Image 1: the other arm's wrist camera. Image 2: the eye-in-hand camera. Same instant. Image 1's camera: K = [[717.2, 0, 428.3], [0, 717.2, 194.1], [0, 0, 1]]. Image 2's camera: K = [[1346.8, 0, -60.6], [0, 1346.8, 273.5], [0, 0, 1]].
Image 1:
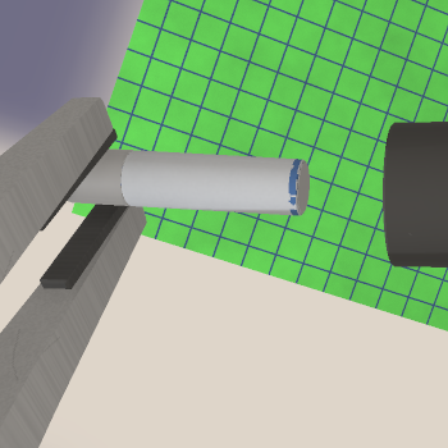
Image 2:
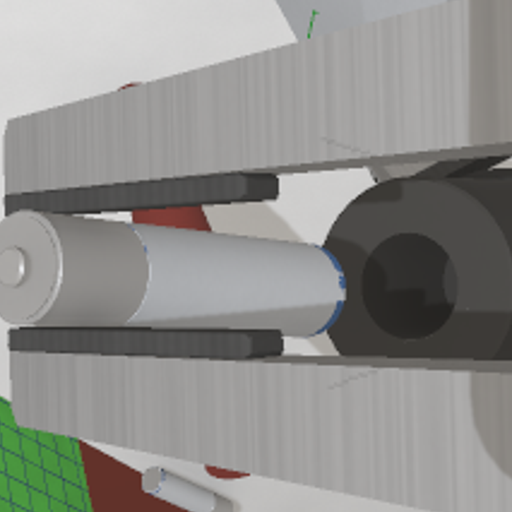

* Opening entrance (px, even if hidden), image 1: (394, 194)
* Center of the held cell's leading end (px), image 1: (304, 187)
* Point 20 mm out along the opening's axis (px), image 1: (286, 194)
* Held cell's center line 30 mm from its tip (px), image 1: (145, 178)
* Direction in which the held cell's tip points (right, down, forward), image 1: [1.00, 0.06, -0.04]
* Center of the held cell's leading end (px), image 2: (306, 290)
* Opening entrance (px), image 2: (408, 286)
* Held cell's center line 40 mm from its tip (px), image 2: (50, 270)
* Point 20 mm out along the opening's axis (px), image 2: (306, 291)
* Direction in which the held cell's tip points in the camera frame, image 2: [0.77, 0.06, 0.64]
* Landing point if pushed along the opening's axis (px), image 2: (392, 286)
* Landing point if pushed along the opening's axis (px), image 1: (395, 187)
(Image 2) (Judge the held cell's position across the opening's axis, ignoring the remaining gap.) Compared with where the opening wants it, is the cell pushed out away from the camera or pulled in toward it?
Pushed out
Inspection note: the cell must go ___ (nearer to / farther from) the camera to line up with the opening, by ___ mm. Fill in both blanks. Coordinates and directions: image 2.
Nearer to, 2.1 mm
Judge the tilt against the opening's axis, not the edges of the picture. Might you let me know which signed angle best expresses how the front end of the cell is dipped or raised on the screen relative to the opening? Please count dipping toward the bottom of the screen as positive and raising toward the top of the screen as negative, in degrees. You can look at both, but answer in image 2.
+4°
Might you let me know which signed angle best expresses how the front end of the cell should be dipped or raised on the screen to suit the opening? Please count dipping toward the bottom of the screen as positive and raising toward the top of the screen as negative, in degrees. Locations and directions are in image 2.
-4°
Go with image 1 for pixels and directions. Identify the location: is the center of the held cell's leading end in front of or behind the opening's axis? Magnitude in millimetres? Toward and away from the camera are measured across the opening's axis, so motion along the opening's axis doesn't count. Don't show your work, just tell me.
Behind, 1.7 mm
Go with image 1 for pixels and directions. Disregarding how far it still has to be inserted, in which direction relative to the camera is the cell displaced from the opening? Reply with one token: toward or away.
away
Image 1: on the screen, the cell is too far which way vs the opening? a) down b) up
b
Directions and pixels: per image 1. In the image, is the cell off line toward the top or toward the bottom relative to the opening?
Toward the top
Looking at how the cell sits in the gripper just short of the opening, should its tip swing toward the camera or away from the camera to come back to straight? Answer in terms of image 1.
Its tip should swing 3° toward the camera.
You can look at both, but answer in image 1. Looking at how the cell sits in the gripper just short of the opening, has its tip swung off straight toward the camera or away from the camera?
Its tip has swung 3° away from the camera.
